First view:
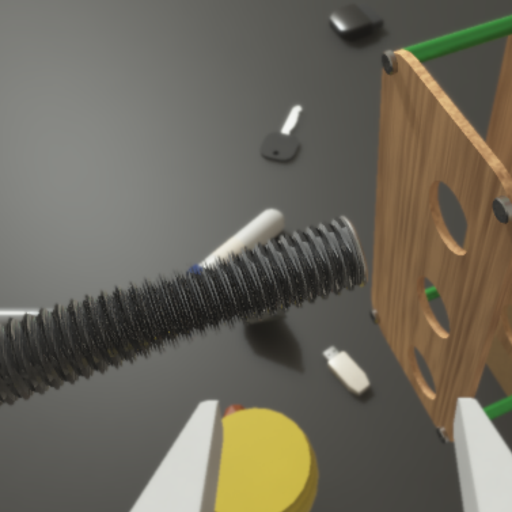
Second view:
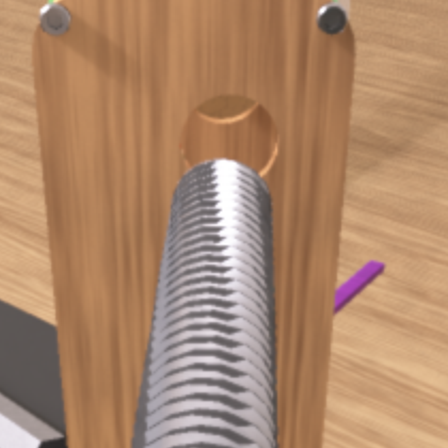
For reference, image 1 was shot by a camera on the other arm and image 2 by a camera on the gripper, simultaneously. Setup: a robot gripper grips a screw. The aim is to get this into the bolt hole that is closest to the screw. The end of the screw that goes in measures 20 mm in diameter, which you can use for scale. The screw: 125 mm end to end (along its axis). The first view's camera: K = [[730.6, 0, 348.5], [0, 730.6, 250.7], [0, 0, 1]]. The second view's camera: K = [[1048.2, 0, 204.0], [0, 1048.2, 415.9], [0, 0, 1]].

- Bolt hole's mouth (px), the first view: (448, 218)
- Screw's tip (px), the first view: (354, 250)
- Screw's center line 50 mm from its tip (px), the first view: (165, 311)
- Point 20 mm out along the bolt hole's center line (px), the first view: (380, 243)
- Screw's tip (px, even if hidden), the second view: (221, 204)
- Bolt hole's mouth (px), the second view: (229, 143)
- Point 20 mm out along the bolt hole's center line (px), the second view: (233, 180)
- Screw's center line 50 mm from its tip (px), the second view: (212, 338)
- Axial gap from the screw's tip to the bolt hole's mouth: 26.3 mm
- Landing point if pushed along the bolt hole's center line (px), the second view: (217, 153)
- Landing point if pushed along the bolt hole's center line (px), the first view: (442, 217)
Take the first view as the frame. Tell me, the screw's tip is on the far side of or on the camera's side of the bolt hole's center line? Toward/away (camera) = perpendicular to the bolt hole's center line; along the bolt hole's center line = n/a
Far side
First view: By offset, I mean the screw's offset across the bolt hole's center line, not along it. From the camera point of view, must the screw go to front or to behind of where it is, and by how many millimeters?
To front, 3.3 mm
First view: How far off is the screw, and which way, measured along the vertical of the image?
0.7 mm toward the top
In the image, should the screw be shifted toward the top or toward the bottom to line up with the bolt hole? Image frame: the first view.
Toward the bottom
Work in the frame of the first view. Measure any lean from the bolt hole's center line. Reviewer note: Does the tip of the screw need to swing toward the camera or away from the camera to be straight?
The tip needs to swing 2° away from the camera.
